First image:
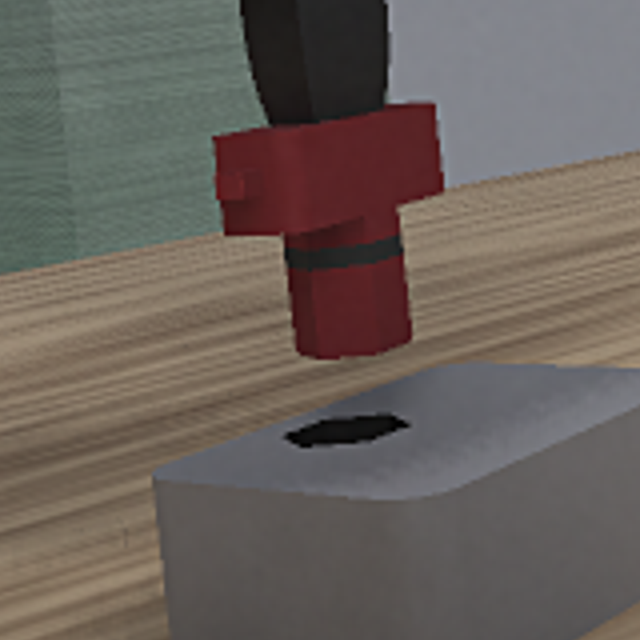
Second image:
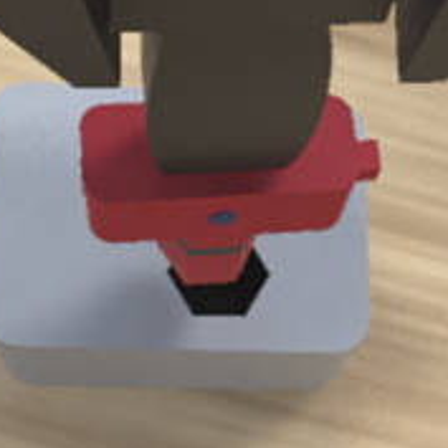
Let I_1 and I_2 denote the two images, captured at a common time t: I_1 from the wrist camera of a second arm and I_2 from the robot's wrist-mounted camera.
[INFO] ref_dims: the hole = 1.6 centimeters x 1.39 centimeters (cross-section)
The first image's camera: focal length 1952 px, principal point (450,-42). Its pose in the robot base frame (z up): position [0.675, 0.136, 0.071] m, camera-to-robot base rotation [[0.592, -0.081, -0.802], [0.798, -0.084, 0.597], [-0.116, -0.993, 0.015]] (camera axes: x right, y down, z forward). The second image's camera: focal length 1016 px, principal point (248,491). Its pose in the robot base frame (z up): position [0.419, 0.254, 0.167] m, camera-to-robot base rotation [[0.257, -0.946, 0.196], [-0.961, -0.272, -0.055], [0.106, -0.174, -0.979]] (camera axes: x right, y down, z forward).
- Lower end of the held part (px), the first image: (354,348)
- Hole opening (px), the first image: (346,430)
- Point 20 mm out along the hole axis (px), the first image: (326,261)
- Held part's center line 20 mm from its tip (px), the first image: (335,180)
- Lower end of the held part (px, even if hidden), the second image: (205,244)
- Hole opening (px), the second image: (218,272)
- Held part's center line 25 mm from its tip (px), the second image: (219,157)
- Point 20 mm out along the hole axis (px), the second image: (230,215)
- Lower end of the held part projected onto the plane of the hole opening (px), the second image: (201,268)
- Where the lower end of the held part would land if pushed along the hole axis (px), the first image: (363,425)
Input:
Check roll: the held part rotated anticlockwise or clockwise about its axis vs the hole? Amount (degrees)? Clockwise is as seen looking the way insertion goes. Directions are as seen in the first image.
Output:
6 degrees anticlockwise
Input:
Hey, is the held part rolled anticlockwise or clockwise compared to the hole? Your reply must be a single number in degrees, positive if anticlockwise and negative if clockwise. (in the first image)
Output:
+6
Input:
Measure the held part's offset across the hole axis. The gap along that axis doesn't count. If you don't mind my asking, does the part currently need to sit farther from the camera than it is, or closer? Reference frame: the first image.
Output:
closer
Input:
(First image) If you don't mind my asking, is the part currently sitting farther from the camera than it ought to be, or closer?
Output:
farther
